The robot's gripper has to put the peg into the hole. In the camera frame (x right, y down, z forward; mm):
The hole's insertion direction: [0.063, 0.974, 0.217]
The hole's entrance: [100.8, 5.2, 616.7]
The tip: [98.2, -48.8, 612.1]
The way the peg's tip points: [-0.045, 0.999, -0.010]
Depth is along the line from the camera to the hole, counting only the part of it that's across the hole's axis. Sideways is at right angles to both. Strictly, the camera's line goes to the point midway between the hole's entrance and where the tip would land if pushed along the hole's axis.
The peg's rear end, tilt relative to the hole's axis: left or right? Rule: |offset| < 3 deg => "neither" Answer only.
Right
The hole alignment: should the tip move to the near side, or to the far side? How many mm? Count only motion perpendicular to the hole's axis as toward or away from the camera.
Near side, 7.3 mm
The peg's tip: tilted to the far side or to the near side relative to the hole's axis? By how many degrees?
Near side, 14 deg
